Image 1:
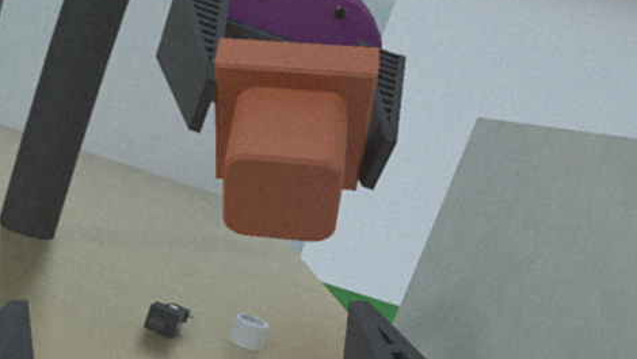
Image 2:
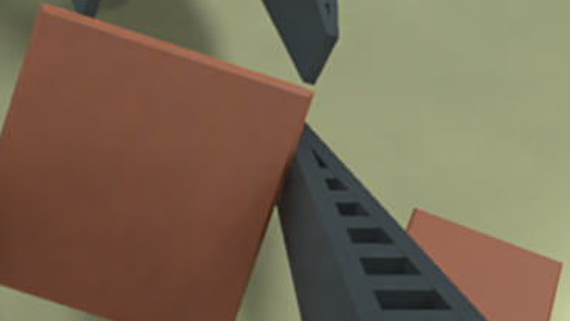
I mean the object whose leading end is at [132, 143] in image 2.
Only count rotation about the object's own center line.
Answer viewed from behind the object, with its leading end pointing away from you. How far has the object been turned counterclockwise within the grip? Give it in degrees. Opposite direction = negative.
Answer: -17.9
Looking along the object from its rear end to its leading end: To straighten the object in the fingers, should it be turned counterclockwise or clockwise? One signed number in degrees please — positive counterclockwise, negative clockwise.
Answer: 17.9
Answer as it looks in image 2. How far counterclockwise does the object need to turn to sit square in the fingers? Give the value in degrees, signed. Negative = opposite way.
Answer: 17.9
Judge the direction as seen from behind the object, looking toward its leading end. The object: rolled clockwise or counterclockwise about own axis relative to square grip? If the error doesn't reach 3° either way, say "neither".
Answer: Clockwise
